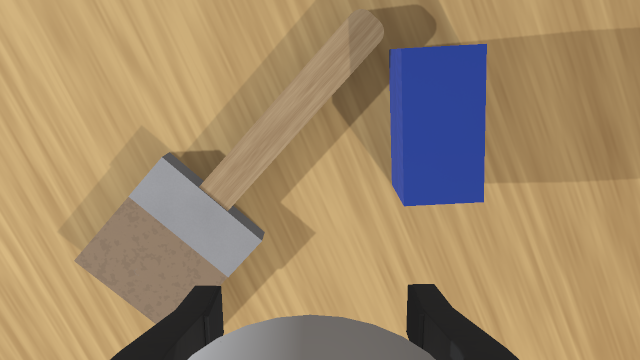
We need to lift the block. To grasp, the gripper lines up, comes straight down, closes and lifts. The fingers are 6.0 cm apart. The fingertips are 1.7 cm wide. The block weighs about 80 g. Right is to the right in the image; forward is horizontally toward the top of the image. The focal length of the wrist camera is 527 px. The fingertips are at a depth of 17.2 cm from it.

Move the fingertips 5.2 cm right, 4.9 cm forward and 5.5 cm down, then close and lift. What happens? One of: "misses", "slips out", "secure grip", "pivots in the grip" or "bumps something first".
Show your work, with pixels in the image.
Open fingertips: (369, 135) and (517, 134)
Their height above the table: 4.5 cm
Way in: clear.
Between the pads: nothing. They close 0.6 cm short of it.
Answer: misses

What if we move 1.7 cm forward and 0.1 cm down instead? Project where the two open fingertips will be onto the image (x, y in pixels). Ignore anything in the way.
(221, 260) and (408, 258)

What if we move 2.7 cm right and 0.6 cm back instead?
(304, 326) and (487, 324)

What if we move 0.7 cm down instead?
(226, 300) and (403, 298)

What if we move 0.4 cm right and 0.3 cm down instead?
(235, 305) and (416, 303)

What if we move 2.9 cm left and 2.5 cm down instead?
(158, 277) and (319, 276)
